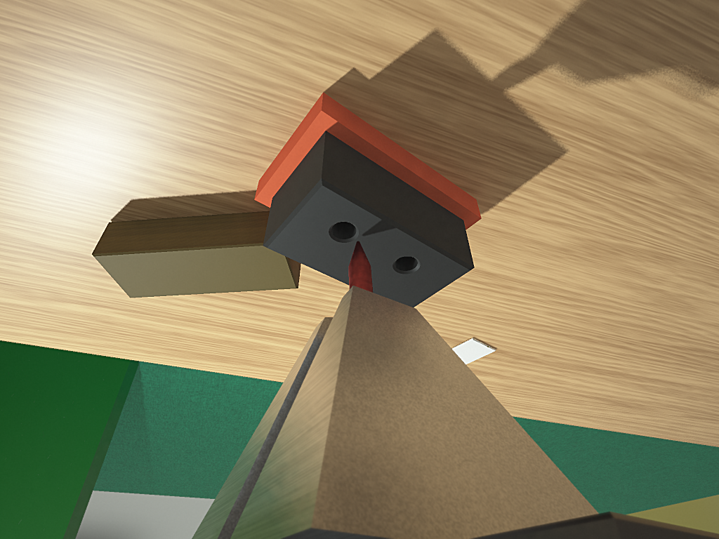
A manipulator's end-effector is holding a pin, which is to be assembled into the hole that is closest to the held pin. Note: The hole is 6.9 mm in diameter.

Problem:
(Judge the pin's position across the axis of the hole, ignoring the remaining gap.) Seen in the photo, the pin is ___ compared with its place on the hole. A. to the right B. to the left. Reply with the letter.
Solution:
A
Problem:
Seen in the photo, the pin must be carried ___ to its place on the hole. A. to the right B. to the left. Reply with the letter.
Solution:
B
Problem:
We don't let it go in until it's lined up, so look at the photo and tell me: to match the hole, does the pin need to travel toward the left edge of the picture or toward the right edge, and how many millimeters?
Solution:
Toward the left edge, 4.0 mm
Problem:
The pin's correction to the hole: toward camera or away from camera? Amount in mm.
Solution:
Toward camera, 2.0 mm.
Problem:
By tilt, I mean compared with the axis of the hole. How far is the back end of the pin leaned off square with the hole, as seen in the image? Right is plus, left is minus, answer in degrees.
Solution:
3°
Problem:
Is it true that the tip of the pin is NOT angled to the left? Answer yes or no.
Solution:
no
